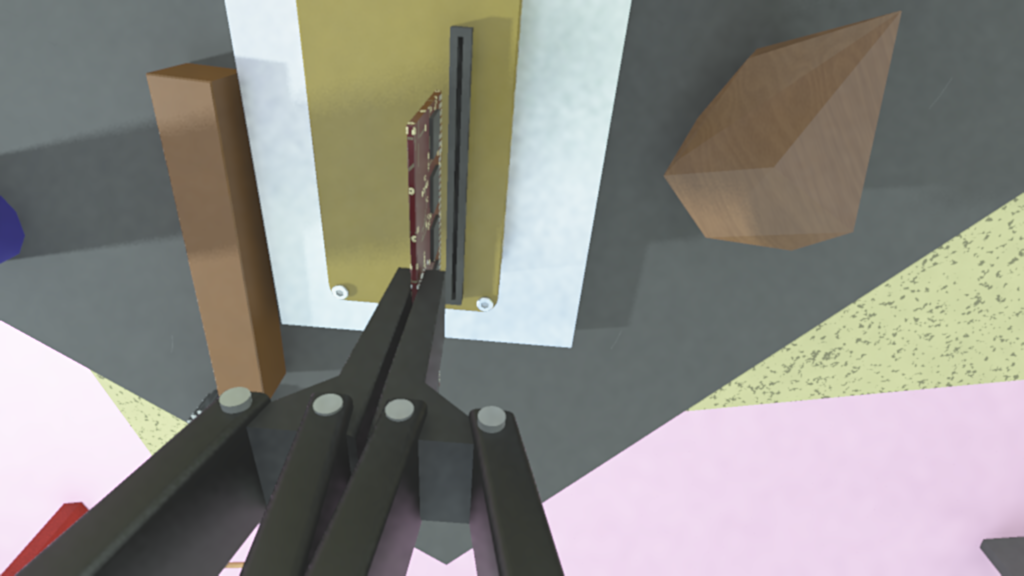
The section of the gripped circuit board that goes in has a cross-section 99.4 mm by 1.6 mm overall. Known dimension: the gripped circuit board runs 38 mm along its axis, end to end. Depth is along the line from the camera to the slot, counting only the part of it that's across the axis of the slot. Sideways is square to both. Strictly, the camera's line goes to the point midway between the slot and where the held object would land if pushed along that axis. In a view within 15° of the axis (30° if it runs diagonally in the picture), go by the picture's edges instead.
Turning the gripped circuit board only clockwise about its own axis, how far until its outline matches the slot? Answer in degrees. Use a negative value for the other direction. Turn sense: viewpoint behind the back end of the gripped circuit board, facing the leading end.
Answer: 0

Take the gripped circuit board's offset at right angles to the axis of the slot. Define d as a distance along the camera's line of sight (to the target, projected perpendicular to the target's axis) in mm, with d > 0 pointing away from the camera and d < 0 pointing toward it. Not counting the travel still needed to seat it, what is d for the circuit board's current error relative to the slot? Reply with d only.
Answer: 9

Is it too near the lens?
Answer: No

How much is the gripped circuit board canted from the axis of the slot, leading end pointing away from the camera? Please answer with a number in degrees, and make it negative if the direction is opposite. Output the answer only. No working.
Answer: 0

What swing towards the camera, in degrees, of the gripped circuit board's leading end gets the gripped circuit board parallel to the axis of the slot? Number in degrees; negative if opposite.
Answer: 0

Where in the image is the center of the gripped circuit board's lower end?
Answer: (438, 258)

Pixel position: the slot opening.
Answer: (456, 185)

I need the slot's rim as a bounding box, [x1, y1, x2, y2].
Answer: [451, 44, 463, 295]

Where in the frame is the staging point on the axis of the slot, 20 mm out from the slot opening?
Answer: (449, 206)

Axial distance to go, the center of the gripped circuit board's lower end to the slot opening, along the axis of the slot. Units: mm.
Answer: 41 mm

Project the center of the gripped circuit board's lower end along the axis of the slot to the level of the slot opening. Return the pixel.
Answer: (454, 208)

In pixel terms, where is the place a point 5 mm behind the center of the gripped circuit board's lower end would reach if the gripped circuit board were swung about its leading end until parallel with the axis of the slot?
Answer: (435, 266)
